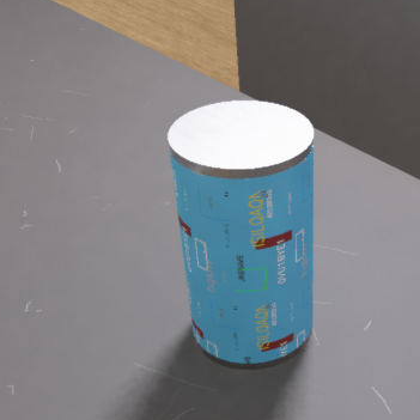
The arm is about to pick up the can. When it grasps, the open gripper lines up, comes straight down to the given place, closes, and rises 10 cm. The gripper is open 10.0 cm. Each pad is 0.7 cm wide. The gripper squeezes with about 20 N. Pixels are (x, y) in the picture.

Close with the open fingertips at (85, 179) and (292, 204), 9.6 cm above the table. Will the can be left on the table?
Yes.
